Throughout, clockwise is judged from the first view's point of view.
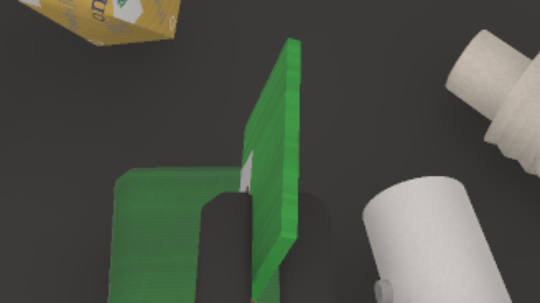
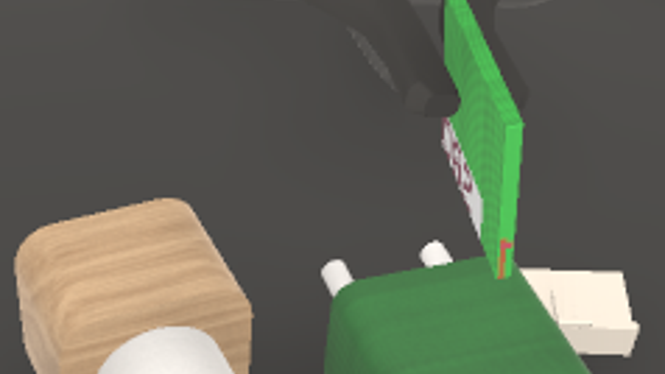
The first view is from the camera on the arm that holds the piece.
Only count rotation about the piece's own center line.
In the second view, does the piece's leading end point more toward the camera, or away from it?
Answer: Toward
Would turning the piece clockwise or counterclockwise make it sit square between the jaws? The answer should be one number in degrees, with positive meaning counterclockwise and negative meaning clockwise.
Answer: 17.0
